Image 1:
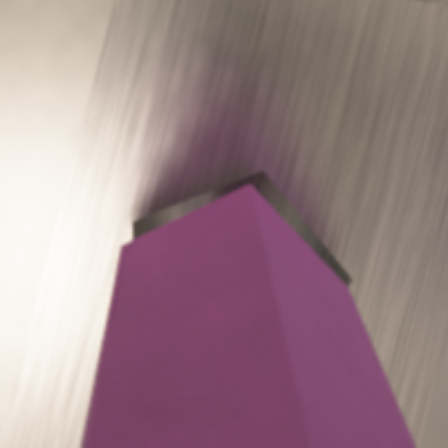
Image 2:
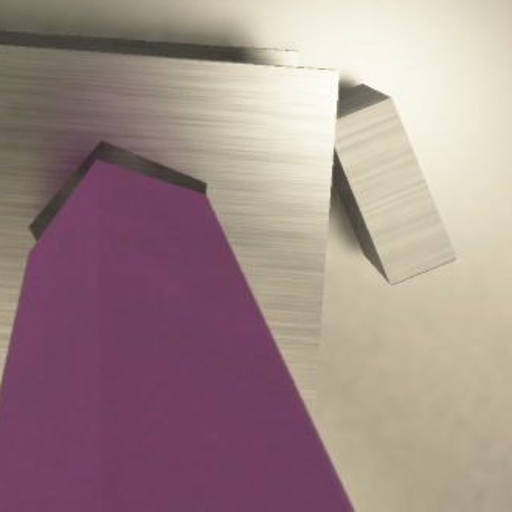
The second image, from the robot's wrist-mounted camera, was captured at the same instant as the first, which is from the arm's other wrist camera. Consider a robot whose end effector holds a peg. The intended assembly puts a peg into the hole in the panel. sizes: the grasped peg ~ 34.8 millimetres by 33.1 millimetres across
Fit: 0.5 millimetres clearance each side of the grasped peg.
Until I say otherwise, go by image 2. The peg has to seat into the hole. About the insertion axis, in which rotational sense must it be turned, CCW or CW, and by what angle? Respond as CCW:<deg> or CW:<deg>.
CW:4.1
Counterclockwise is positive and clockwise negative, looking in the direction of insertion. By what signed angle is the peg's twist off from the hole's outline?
+4.1°
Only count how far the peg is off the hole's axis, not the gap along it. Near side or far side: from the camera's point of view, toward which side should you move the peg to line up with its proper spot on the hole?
Near side
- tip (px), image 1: [227, 303]
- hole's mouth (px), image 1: [232, 286]
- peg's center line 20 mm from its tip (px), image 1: [234, 372]
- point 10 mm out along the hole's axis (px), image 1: [236, 315]
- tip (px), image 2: [126, 252]
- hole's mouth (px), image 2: [124, 234]
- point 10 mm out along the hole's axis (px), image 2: [127, 256]
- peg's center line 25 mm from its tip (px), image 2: [134, 321]
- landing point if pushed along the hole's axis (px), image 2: [125, 239]
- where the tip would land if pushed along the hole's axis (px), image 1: [226, 286]
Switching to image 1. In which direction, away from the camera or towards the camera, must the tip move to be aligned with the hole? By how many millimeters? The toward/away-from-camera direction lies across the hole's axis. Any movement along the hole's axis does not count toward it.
0 mm
